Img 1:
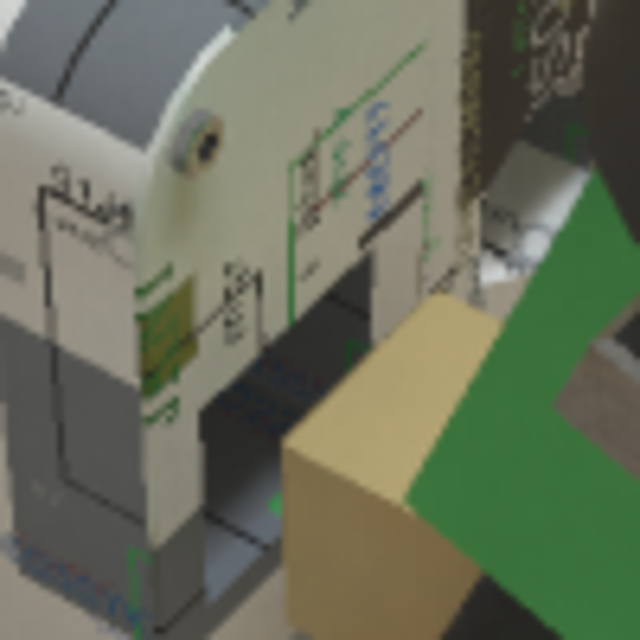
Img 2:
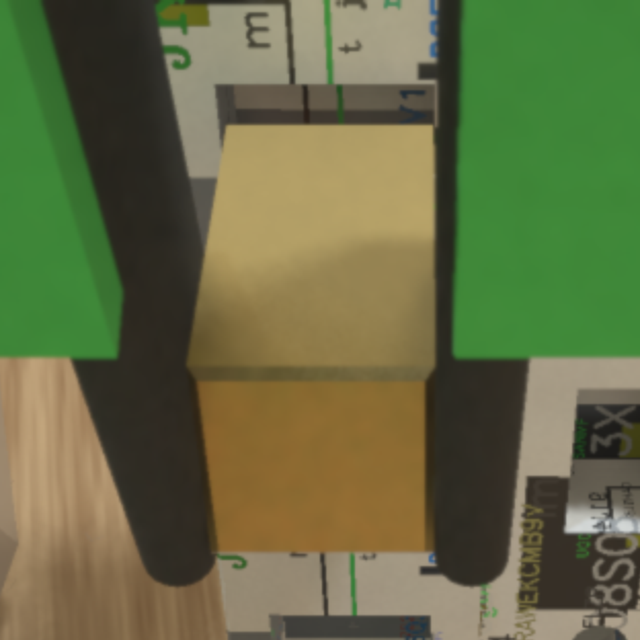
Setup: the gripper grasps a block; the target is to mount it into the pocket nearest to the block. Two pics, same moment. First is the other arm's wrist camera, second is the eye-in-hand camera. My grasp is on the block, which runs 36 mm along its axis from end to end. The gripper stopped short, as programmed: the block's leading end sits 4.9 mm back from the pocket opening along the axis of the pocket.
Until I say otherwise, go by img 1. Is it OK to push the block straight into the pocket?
Yes. It's lined up and straight, so slide it straight in.
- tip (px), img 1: [353, 453]
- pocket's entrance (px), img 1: [289, 428]
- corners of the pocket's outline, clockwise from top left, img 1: [198, 411], [372, 245], [372, 444], [207, 607]
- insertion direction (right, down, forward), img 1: [-0.78, -0.48, 0.39]
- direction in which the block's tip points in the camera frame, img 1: [-0.79, -0.48, 0.39]
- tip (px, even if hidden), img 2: [334, 213]
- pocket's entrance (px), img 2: [329, 185]
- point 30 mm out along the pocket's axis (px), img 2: [311, 385]
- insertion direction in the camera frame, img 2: [0.01, -0.74, 0.67]
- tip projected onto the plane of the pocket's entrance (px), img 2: [336, 185]
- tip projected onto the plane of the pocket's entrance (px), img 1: [295, 422]
